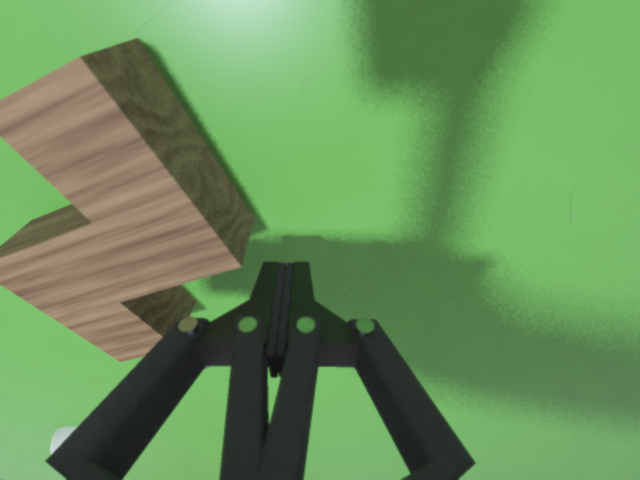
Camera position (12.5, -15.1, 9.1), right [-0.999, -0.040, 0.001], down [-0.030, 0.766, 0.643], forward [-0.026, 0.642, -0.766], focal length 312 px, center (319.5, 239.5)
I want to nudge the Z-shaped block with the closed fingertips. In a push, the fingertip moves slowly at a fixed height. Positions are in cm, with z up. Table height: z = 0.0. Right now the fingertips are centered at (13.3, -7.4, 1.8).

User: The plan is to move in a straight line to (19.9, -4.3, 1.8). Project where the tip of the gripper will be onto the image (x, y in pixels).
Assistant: (122, 324)

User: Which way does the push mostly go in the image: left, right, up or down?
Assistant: left

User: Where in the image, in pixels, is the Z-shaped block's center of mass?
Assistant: (126, 241)

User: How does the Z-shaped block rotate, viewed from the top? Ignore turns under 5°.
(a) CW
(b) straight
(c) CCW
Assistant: a

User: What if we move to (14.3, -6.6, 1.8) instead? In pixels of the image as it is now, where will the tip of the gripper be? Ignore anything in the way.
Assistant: (261, 289)

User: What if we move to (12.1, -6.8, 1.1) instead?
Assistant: (321, 273)

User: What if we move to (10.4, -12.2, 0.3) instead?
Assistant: (391, 116)
